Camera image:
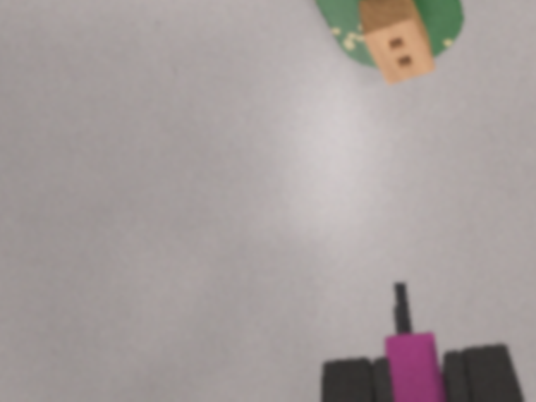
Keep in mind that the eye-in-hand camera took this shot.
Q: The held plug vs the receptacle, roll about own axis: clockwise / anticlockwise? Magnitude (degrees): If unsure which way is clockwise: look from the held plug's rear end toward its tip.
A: clockwise, 20 deg
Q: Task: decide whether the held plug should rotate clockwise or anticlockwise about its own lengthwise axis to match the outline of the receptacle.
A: anticlockwise
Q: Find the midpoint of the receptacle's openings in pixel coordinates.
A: (400, 53)
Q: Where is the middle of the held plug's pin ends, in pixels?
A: (399, 296)
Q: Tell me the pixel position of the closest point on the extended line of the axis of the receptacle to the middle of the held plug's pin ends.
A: (447, 296)
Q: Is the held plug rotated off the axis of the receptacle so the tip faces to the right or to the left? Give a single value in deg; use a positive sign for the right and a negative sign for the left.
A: 0
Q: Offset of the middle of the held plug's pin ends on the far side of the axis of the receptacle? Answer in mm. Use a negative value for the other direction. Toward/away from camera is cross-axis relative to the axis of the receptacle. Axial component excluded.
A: -2.1
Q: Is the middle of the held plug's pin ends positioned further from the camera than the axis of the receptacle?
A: no
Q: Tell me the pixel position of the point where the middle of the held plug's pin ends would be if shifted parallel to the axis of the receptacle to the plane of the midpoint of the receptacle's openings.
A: (363, 51)
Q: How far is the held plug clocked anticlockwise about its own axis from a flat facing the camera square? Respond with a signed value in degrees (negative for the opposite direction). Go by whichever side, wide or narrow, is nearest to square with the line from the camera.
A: -6
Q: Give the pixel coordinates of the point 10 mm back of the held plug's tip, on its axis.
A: (410, 379)
